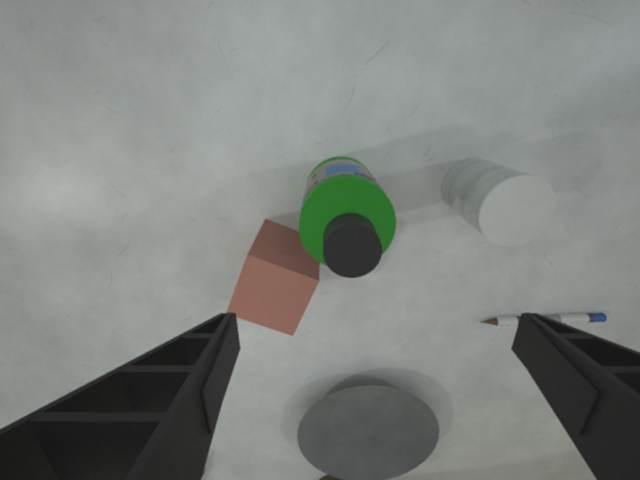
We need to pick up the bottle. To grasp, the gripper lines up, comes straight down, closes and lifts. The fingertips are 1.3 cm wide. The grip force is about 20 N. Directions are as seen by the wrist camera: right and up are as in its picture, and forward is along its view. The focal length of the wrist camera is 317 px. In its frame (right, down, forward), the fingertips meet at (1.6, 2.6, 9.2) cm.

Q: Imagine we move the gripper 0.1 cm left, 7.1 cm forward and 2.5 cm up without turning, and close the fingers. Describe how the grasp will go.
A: It's held firmly, and lifts cleanly.

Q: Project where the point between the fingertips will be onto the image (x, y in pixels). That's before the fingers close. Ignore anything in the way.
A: (349, 243)

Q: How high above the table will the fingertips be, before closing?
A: 9.9 cm

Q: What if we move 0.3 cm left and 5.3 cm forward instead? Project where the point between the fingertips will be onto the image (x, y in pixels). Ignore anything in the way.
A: (350, 298)

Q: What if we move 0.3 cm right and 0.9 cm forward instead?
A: (380, 323)

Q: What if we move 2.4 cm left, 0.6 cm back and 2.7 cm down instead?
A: (291, 435)

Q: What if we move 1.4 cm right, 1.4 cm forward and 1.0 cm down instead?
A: (411, 350)

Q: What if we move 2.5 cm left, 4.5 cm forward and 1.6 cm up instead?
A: (299, 264)

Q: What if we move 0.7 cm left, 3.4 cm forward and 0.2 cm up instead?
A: (343, 301)

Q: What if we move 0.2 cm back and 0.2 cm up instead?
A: (376, 324)
